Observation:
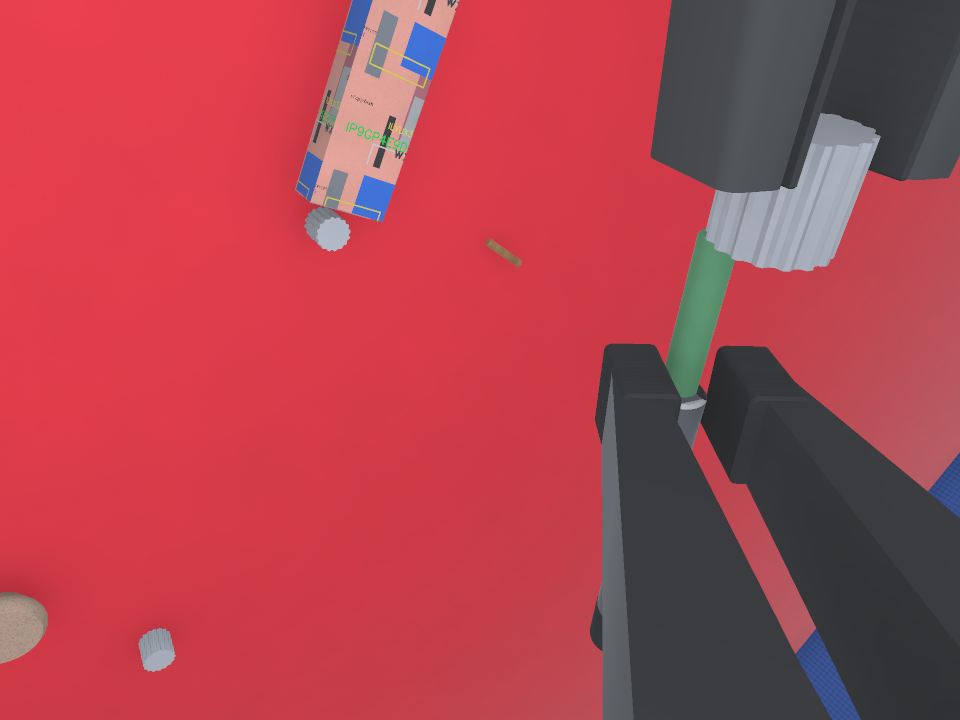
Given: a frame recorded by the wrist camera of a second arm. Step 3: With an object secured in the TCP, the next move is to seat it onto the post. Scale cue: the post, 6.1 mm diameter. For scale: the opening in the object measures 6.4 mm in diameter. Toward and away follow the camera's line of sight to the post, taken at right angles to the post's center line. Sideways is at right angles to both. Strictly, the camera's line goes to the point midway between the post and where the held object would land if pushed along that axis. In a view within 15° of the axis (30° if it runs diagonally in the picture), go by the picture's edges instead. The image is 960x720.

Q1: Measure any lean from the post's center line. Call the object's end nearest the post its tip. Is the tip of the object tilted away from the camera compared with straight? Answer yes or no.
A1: yes
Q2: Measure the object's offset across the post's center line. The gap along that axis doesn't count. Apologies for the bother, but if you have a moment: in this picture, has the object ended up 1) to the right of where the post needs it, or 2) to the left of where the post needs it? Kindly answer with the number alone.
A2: 1
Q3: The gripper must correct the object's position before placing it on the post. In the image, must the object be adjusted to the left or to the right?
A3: To the left
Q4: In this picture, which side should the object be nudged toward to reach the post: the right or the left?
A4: It should be nudged toward the left.
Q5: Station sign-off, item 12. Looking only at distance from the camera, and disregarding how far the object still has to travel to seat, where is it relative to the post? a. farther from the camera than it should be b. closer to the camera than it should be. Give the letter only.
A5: b
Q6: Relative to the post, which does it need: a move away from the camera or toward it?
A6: away
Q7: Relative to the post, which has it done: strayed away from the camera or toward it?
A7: toward
